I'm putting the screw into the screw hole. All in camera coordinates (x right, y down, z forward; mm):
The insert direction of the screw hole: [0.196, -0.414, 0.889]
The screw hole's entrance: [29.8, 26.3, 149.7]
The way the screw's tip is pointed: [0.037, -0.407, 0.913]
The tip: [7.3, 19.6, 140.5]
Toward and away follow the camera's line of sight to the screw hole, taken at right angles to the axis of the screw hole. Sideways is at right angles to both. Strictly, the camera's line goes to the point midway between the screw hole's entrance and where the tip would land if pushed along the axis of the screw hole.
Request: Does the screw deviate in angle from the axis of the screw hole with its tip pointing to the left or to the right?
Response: left
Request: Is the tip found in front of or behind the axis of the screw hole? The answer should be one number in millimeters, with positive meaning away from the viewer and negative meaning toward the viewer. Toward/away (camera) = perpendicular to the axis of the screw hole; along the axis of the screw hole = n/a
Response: -9
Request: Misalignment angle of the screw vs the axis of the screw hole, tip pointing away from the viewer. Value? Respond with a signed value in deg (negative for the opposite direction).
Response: 2
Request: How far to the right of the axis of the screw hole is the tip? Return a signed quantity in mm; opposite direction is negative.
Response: -22
